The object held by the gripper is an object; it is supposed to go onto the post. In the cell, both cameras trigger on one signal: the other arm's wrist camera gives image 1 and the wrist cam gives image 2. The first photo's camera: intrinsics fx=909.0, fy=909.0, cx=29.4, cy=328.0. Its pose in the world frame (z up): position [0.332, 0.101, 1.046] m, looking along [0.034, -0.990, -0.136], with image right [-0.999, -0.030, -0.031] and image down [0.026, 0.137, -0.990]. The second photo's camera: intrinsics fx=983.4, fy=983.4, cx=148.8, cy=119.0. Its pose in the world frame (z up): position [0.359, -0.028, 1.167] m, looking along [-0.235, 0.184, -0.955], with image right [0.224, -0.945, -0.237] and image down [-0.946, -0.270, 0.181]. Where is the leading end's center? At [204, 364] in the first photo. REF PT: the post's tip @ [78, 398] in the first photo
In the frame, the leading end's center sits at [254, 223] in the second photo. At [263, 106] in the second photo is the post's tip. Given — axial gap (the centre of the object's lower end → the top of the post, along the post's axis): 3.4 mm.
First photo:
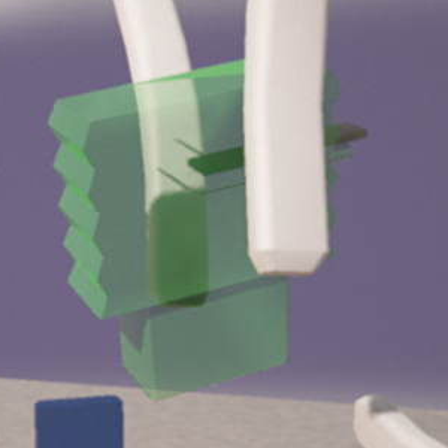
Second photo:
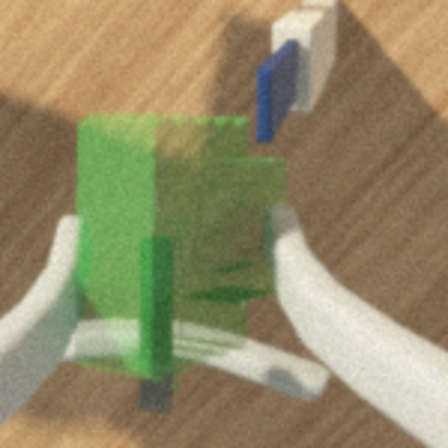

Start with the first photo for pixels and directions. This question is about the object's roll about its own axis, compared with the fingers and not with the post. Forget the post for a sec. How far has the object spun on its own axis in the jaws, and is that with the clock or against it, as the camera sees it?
5.0 degrees with the clock
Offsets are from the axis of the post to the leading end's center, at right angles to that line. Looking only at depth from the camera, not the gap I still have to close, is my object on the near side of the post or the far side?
It's on the far side.
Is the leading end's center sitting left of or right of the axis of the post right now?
right
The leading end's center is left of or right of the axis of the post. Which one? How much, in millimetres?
right, 16.6 mm
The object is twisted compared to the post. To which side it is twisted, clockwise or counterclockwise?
Counterclockwise
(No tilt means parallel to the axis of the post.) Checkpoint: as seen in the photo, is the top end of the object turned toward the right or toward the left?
left
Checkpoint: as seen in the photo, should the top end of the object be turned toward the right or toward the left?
right
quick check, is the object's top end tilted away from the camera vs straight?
no
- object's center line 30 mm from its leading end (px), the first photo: [194, 148]
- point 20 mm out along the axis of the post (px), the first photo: [74, 245]
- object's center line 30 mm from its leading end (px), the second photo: [147, 240]
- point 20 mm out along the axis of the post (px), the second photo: [244, 132]
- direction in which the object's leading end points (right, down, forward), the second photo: [0.54, 0.02, 0.84]
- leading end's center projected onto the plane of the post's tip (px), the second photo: [257, 217]
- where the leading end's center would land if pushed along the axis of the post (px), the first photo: [204, 389]
